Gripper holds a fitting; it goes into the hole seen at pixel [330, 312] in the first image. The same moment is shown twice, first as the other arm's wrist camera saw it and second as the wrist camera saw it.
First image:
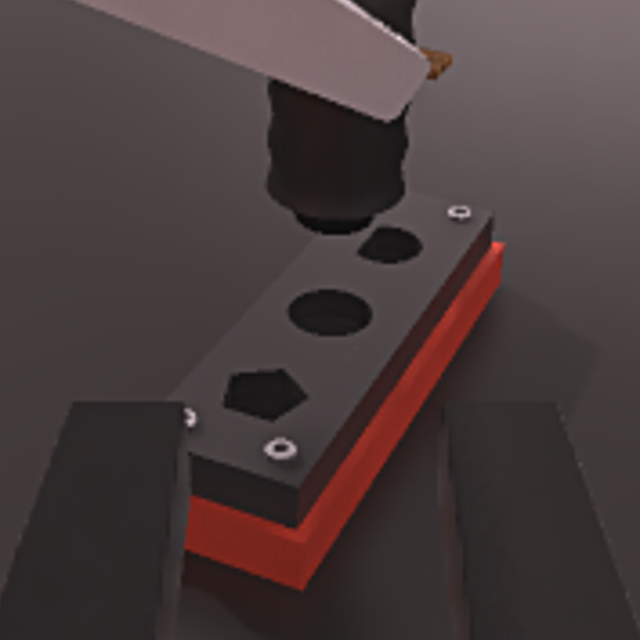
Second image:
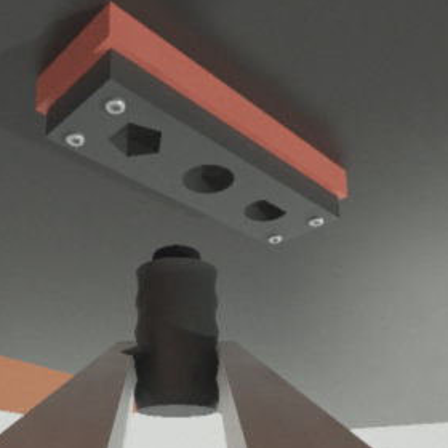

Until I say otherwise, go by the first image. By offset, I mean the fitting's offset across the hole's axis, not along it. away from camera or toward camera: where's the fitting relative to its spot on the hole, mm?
toward camera, 10 mm

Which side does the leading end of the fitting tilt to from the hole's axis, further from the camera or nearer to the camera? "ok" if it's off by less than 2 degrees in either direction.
ok

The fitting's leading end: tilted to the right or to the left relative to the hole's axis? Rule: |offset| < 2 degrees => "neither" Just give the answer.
neither

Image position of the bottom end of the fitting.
(334, 215)

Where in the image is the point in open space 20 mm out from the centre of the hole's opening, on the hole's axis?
(334, 213)

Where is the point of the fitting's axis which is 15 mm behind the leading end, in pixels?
(337, 132)

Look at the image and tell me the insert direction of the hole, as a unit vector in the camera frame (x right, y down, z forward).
[-0.03, 0.88, 0.47]

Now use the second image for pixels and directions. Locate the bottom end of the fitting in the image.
(176, 255)

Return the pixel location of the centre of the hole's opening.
(208, 179)

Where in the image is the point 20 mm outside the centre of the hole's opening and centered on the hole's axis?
(209, 243)

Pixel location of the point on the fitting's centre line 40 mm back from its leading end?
(176, 399)

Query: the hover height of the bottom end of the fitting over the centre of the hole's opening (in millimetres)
25 mm

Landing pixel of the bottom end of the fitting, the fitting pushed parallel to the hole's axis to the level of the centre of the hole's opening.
(176, 173)

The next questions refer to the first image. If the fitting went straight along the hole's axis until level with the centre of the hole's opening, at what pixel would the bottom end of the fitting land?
(328, 344)

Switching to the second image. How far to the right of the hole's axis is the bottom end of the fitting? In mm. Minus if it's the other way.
-9

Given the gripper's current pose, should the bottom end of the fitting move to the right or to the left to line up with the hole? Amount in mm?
right, 9 mm
